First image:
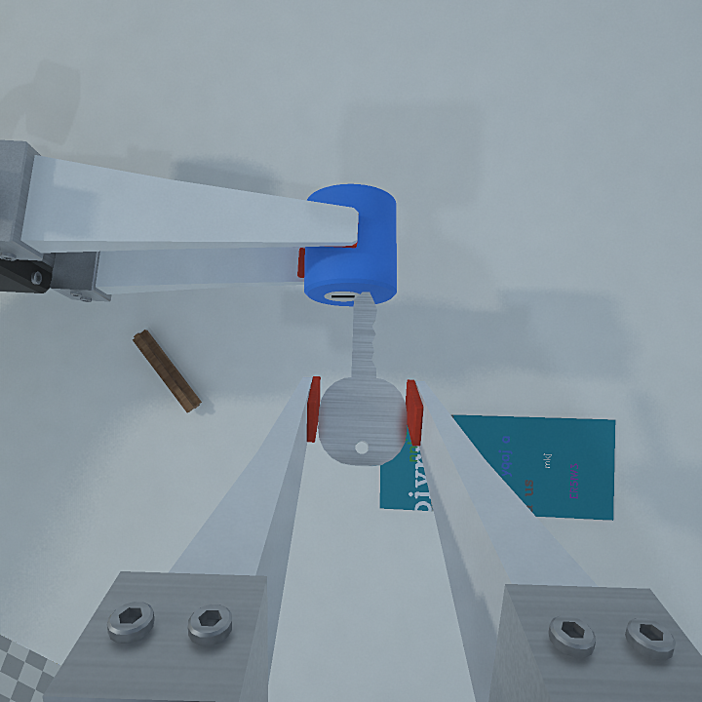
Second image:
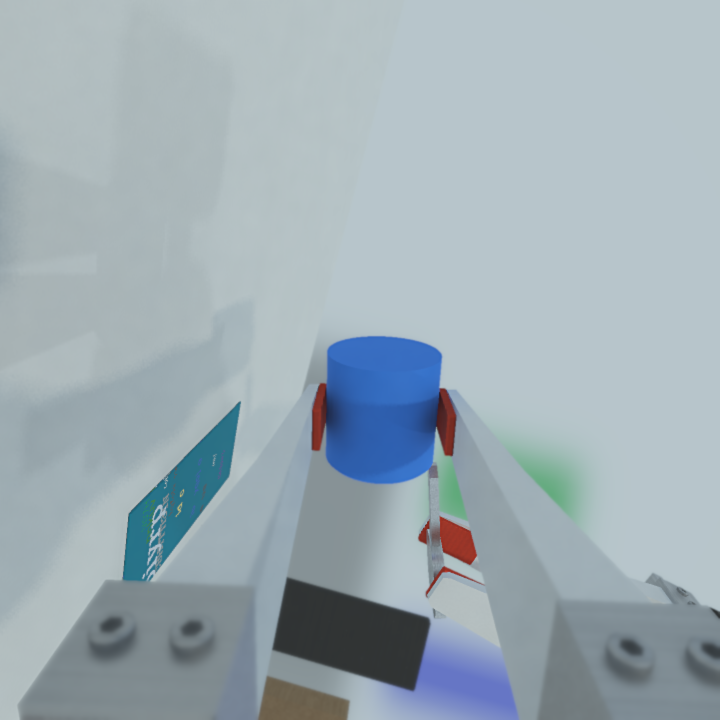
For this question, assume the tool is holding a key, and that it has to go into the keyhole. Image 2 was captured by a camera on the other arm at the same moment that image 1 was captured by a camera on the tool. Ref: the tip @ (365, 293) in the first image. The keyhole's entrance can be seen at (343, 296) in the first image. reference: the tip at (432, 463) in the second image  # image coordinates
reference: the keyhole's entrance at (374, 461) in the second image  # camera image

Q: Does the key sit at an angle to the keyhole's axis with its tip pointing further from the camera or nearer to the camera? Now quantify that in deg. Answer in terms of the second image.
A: further, 1°
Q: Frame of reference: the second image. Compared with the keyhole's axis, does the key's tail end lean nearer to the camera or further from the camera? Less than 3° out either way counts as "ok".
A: ok
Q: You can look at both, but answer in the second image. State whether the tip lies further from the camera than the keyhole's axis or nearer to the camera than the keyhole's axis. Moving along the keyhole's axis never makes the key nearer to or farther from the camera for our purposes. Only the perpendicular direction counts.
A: further
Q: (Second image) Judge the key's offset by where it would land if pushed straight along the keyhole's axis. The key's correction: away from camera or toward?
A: Toward the camera.
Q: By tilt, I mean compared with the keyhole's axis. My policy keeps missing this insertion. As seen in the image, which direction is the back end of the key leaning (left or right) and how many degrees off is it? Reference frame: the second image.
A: Right, 6 degrees
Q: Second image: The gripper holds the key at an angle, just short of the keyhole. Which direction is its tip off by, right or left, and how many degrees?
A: Left, 6 degrees
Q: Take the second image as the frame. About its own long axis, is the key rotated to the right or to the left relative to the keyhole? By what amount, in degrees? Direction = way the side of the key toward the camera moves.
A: 0°
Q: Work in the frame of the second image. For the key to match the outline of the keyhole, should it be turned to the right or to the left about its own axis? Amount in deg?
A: 0°
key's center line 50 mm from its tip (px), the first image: (361, 448)
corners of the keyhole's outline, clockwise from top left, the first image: (331, 295), (354, 295), (354, 297), (331, 297)
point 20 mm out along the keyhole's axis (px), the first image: (342, 350)
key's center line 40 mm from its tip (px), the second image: (435, 568)
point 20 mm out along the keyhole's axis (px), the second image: (372, 516)
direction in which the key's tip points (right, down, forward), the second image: [-0.07, -0.95, -0.29]
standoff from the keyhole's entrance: 4.2 mm
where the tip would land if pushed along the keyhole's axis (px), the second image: (433, 452)
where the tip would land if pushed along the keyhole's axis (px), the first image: (365, 281)
